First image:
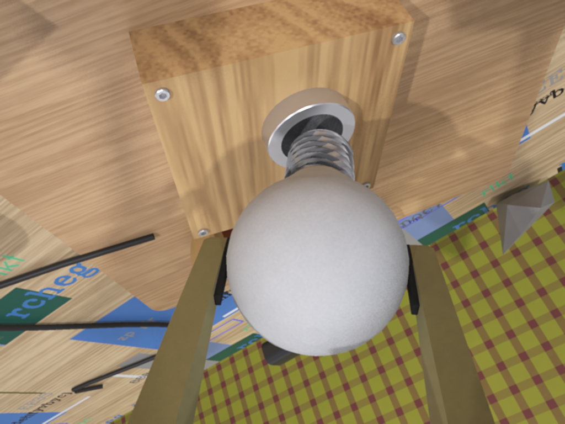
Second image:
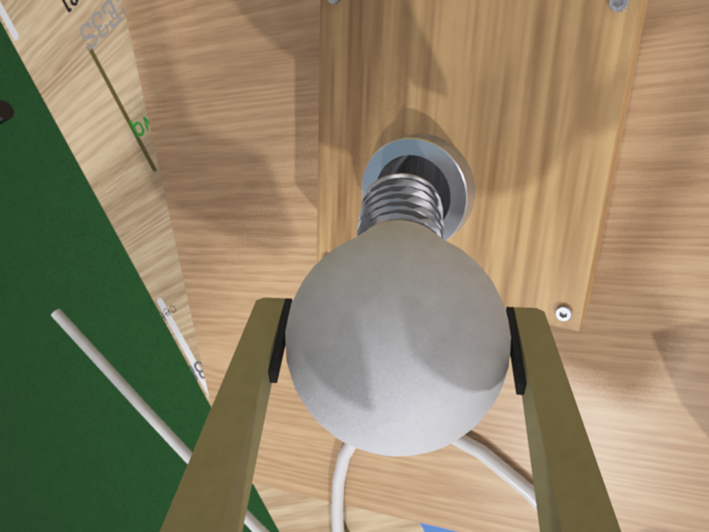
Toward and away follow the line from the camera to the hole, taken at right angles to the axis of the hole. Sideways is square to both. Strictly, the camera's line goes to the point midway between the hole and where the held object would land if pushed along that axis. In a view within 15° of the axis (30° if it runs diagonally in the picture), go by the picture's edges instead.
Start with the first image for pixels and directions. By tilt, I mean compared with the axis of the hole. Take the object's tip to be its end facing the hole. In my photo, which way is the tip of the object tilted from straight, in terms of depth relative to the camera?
Away from the camera

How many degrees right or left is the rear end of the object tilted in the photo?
14.5° left.

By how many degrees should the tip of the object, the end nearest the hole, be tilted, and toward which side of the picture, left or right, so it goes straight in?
14.5° to the left

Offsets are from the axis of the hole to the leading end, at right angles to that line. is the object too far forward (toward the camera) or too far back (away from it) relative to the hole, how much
too far forward, 1 mm

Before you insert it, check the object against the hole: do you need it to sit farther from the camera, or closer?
Farther

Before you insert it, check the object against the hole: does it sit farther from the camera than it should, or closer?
Closer
